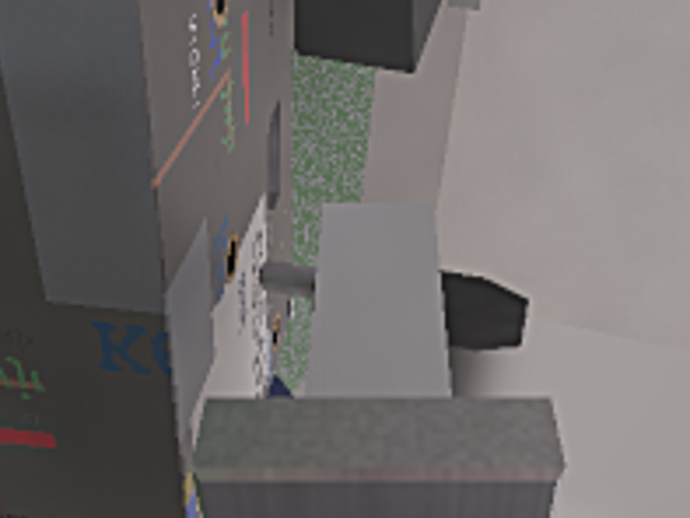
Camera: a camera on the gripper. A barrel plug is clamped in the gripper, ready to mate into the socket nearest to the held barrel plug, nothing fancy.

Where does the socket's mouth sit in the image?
(232, 257)

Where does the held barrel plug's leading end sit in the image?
(262, 273)

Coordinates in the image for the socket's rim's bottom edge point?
(229, 276)

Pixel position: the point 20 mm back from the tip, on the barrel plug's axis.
(375, 294)

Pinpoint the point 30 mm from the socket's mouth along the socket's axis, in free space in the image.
(416, 277)

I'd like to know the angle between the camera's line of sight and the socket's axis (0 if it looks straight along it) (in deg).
77.5

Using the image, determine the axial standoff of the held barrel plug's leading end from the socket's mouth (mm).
4

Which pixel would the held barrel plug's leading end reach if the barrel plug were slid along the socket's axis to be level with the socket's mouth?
(239, 271)

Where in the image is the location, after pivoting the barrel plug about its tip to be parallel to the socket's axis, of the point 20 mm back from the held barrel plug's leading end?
(379, 286)

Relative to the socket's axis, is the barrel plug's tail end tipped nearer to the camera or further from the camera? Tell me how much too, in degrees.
9.4 deg nearer

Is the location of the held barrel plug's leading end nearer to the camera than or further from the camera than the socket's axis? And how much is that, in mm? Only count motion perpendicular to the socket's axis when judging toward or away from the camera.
Unclear from this view: somewhere between 1 mm nearer and 10 mm further. I'd look again from closer, or from another side.

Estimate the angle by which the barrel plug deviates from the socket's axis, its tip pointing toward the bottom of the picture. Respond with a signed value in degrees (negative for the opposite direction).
-4.2

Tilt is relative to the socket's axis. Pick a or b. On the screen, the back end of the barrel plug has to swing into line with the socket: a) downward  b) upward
b
